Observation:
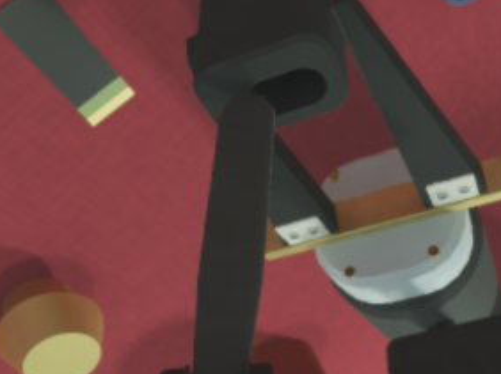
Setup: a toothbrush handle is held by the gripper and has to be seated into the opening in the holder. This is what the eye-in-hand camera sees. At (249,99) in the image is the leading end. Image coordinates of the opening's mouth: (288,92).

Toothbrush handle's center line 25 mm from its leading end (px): (240,183)
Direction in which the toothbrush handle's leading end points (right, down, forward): [0.00, -0.87, 0.50]
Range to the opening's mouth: 15.9 cm
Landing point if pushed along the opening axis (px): (249,96)

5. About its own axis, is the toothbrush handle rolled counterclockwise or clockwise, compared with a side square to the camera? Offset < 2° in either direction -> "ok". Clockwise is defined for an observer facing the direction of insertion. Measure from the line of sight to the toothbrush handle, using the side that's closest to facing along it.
Counterclockwise

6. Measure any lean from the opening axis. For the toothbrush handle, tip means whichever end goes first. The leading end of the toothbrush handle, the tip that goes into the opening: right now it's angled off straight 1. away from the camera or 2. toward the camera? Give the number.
2

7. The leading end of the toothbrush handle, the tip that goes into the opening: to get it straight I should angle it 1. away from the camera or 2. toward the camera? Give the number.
1

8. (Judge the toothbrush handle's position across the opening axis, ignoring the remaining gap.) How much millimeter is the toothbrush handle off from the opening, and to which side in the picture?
9 mm to the left

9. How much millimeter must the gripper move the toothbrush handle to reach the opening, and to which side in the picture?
9 mm to the right

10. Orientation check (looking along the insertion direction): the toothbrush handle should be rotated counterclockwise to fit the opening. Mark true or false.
True

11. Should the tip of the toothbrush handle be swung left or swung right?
It should be swung left.

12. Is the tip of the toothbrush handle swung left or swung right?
It's swung right.
